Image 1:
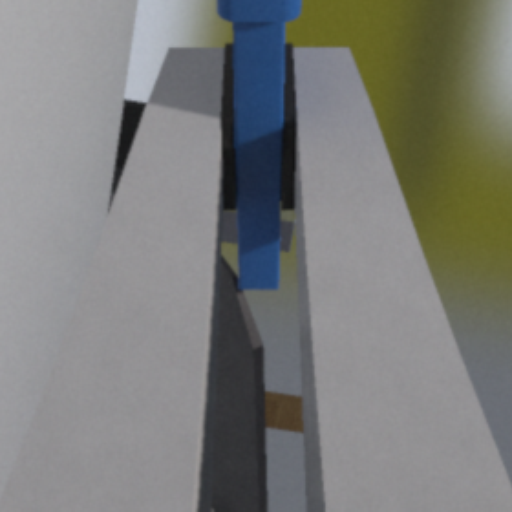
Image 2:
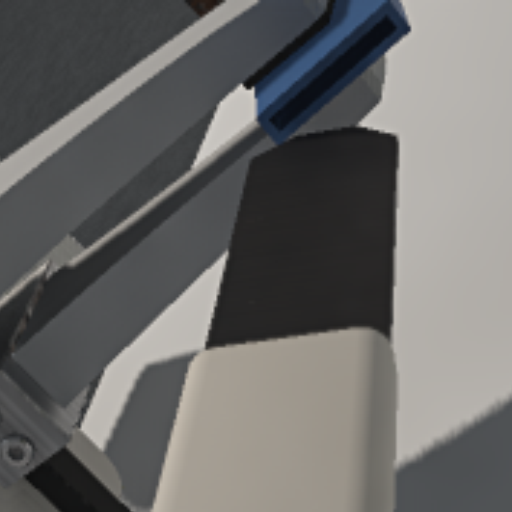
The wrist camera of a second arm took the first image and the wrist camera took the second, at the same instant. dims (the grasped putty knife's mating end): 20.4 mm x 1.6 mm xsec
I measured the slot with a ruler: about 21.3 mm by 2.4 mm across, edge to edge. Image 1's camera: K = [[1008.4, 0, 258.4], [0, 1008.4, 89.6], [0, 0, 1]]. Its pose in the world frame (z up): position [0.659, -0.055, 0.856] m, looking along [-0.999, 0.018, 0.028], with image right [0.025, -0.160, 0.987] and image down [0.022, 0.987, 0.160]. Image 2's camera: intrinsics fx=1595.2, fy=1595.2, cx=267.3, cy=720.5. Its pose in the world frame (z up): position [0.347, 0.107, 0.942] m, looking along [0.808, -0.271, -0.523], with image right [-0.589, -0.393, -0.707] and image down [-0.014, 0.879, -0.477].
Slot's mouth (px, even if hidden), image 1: (258, 216)
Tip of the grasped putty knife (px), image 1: (219, 255)
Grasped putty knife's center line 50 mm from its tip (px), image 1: (232, 467)
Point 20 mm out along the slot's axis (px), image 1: (258, 302)
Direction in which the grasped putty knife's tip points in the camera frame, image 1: [-0.02, -0.79, -0.61]
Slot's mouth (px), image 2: (332, 74)
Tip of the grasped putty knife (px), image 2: (327, 133)
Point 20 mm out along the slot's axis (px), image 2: (339, 114)
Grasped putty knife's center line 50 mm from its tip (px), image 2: (306, 278)
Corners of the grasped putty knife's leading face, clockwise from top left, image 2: (296, 135), (356, 125), (357, 131), (297, 140)
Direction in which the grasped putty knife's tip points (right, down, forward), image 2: [0.08, -0.62, 0.78]
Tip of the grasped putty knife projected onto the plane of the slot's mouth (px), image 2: (326, 129)
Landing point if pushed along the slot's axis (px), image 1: (218, 247)

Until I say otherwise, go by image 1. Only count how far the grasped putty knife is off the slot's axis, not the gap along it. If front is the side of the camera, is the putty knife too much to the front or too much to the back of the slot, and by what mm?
Too much to the front, 5 mm.

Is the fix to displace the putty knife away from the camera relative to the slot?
Yes

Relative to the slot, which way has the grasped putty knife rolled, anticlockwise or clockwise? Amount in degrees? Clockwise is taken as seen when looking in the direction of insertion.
Clockwise, 30°

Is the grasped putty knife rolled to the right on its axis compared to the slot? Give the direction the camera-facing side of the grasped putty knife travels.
Yes

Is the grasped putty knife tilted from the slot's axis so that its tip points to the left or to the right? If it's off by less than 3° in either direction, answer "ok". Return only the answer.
ok

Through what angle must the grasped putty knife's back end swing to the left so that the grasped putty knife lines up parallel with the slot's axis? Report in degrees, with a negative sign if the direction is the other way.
+1

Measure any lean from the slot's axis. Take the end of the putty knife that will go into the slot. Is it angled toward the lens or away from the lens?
Away from the lens

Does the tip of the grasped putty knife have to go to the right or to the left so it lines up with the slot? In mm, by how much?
Right, 5 mm
